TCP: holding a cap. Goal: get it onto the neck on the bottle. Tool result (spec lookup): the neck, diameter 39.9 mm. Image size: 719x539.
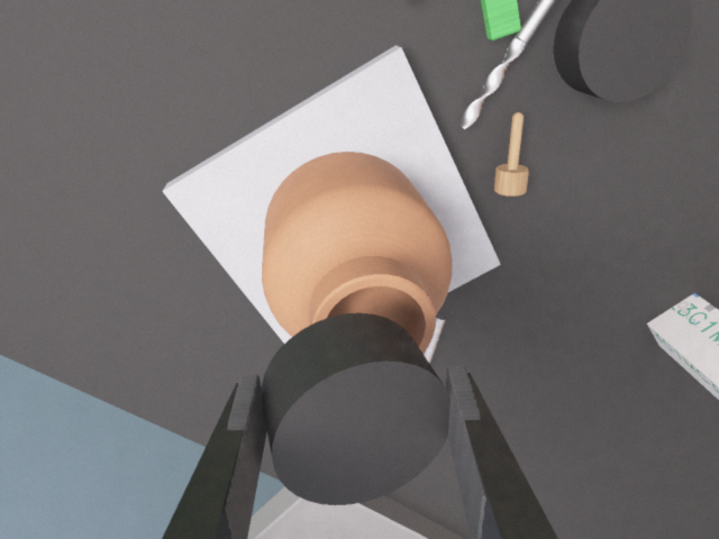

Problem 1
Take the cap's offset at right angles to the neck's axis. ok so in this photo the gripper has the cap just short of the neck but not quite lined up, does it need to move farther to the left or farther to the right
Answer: farther to the right

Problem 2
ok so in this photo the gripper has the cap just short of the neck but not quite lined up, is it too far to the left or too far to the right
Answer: too far to the left

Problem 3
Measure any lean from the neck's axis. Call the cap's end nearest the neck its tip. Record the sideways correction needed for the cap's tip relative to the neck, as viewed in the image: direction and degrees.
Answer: Right, 8°
